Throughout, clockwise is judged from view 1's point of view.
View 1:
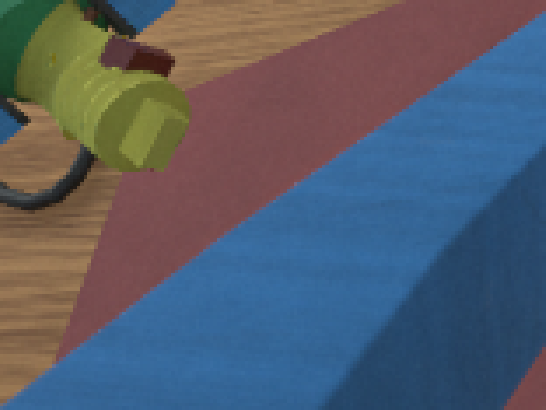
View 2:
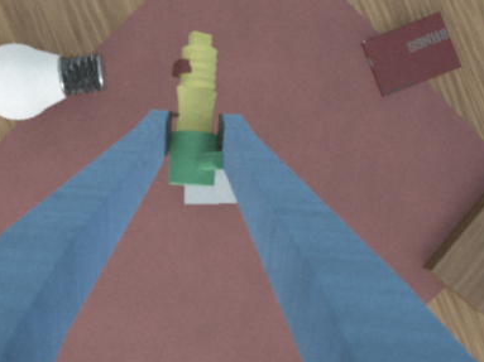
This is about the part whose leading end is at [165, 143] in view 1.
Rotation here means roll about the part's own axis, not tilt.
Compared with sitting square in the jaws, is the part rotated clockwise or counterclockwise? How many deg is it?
counterclockwise, 27°
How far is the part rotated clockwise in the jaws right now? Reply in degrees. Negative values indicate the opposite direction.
-27
